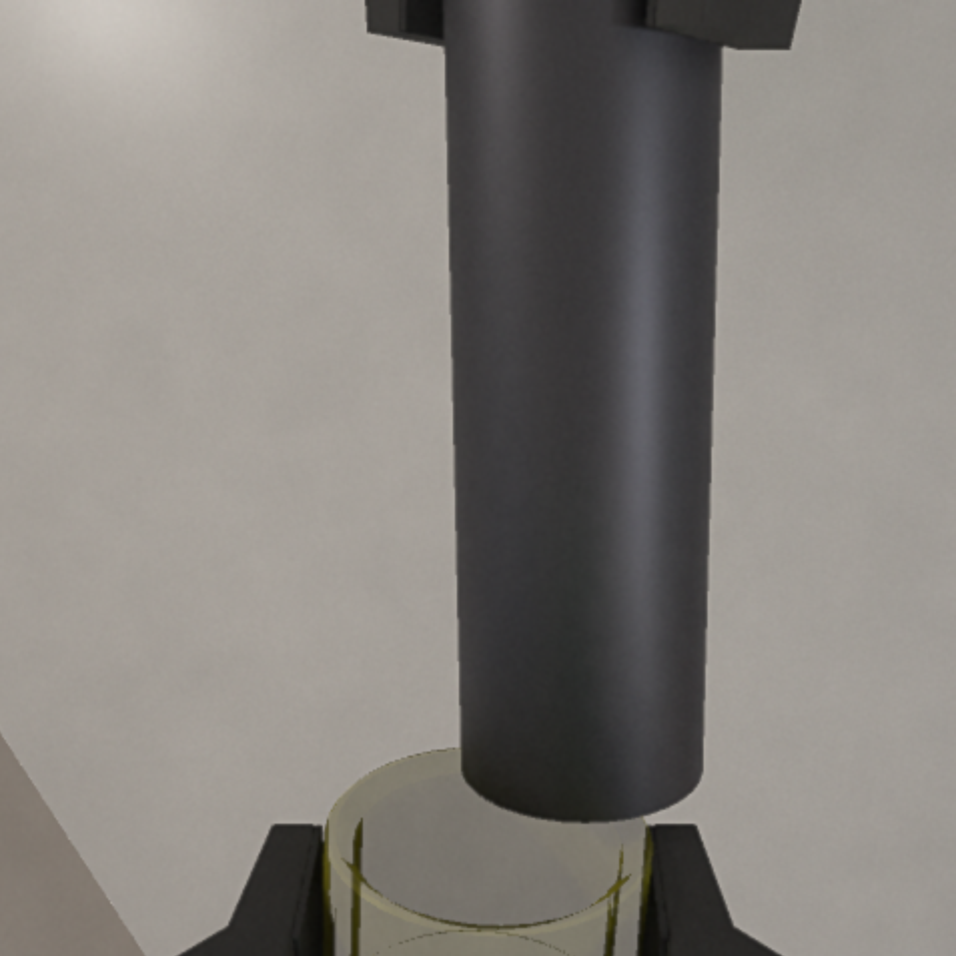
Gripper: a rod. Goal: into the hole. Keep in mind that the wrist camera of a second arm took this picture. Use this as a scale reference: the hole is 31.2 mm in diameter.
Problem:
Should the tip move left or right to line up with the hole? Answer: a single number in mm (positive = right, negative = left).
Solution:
-10

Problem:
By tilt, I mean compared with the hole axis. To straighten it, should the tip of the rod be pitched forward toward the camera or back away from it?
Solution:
The tip should be pitched back away from the camera.

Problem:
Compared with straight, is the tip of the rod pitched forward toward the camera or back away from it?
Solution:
The tip is pitched forward toward the camera.

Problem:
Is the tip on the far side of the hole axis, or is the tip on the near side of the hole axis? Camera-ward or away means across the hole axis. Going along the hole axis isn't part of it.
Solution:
far side

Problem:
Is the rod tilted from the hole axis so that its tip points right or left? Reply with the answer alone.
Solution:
right

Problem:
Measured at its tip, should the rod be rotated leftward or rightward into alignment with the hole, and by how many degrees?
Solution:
Leftward, 4.1°
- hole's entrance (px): [489, 826]
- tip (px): [581, 761]
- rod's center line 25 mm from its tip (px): [581, 572]
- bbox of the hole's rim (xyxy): [353, 758, 624, 912]
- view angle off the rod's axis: 63.6°
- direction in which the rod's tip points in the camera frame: [0.01, 0.98, 0.22]
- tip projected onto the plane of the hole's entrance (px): [580, 772]
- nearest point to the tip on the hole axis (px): [490, 815]
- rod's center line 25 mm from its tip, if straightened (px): [596, 576]
